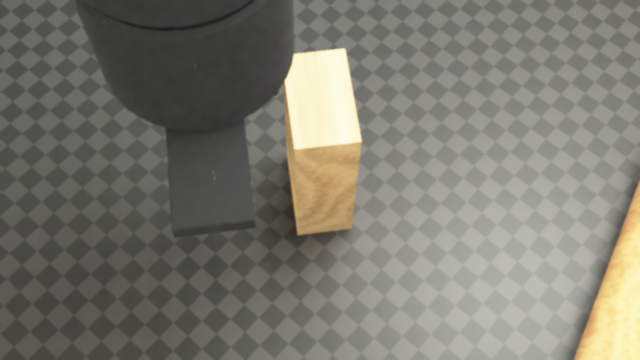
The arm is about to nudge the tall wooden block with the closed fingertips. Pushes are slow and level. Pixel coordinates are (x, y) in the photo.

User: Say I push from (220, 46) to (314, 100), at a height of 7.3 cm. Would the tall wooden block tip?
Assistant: Yes.
